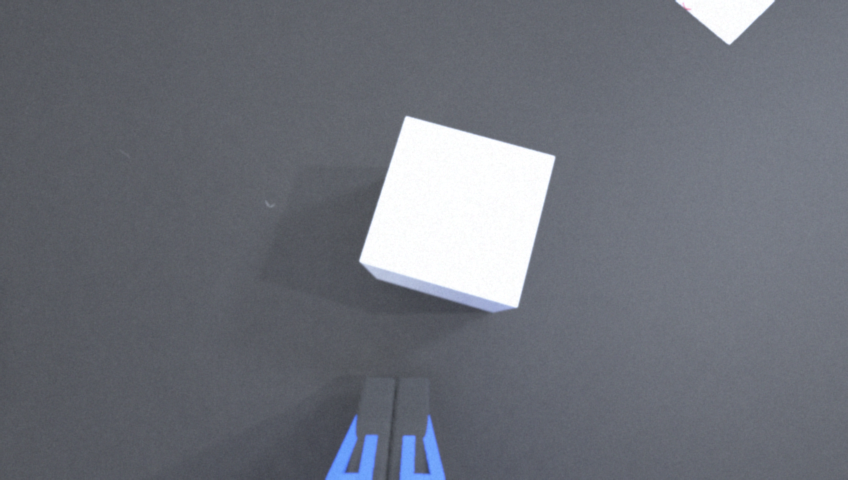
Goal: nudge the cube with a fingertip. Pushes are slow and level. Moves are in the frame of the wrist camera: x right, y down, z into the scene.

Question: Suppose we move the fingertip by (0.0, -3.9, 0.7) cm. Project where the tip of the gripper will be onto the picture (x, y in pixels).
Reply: (396, 236)

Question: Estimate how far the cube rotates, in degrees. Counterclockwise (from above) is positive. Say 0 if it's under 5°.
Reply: -29
